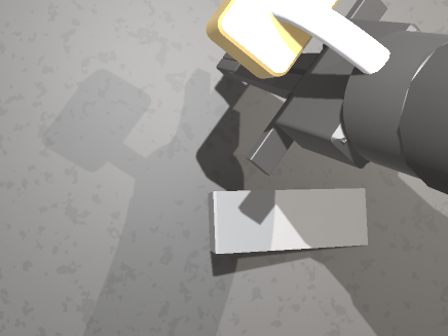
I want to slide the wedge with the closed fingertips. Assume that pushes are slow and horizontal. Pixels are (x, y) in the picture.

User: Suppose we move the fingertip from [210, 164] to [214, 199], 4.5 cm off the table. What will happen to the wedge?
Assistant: It slides, and turns counterclockwise by about 15° (seen from above).
